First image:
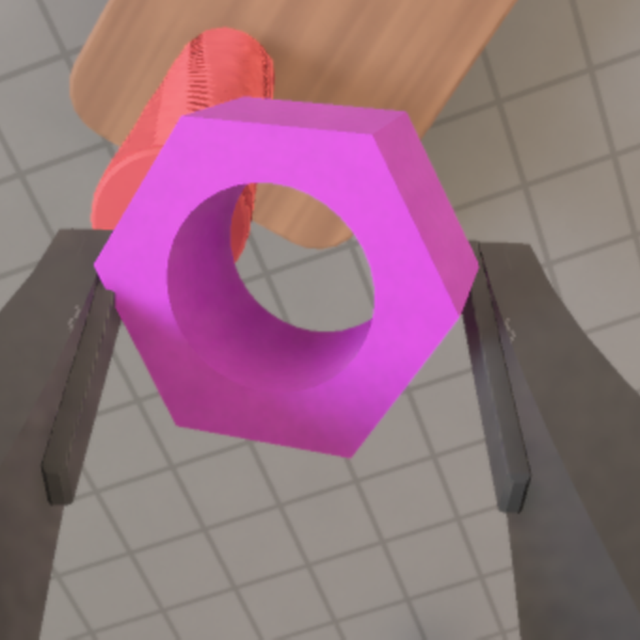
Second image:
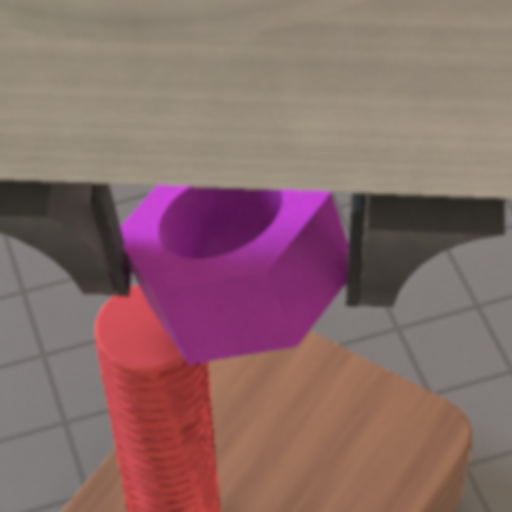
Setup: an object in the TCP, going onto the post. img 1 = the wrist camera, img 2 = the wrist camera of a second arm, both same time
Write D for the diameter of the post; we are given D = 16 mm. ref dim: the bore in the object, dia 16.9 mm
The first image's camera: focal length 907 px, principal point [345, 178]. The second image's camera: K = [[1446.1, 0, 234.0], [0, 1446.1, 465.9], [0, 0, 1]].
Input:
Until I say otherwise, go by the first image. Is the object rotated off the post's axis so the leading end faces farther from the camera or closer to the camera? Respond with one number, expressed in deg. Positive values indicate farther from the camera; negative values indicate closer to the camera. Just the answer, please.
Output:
5
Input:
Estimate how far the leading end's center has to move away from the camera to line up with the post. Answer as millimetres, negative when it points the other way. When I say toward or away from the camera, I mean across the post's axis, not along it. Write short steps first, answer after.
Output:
The first image: leading end at [317, 243], post at [169, 223]
The second image: leading end at [251, 289], post at [149, 324]
Let g be the gap along the axis, d the offset away from the first image's camera, and s the offset to the right in the first image
s ≈ 13.9 mm
In the first image it looks -2.8 mm out along the axis: 0.41 g + 0.89 d - 0.17 s = -2.8
In the second image it looks 2.9 mm out along the axis: 0.62 g - 0.73 d - 0.28 s = 2.9
Solving: g = 6.7 mm, d = -3.6 mm
So: 3.6
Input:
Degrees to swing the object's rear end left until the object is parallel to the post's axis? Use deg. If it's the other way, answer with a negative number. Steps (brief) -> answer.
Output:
Leading end at [317, 243]
10 mm back along its center line: [282, 276]
If it were straight, that would be at [317, 294]
The difference has a component of 38.0 px left
At about 12.37 px/mm, that's 38.0 / 12.37 = 3.1 mm
Its rear end leans asin(3.1 / 10) = 18° that way, so its leading end points right
So: -18
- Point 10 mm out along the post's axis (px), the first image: [153, 268]
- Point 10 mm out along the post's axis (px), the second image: [143, 277]
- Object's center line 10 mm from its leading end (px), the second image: [228, 234]
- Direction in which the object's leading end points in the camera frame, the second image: [0.31, 0.63, 0.71]
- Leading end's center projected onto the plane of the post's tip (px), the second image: [252, 320]
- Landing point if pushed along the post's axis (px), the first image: [316, 215]
